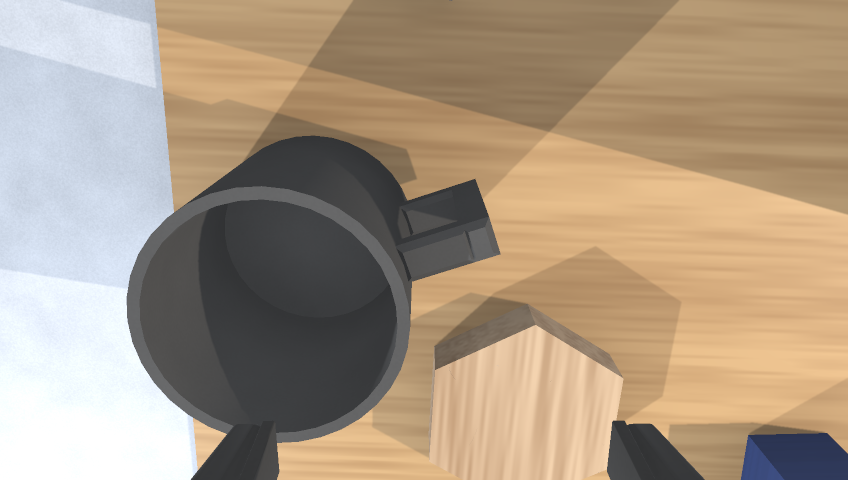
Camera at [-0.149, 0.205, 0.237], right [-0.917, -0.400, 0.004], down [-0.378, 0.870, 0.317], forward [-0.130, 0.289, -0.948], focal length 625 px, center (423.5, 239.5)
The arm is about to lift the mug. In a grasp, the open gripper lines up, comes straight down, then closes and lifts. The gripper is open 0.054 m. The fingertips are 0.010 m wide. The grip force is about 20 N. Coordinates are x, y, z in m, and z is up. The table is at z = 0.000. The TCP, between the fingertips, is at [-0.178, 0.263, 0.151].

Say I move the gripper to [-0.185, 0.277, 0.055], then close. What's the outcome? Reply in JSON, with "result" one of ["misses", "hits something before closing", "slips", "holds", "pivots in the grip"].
{"result": "holds"}

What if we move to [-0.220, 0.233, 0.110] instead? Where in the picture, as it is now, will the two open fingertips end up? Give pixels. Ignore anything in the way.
[542, 287] and [786, 287]

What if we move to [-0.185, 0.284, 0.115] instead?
[311, 429] and [546, 428]

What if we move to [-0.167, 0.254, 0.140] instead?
[251, 343] and [562, 343]

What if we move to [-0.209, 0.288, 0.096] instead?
[402, 427] and [605, 427]

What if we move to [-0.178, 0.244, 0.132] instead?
[334, 301] and [626, 301]

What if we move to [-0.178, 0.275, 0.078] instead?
[320, 315] and [512, 315]
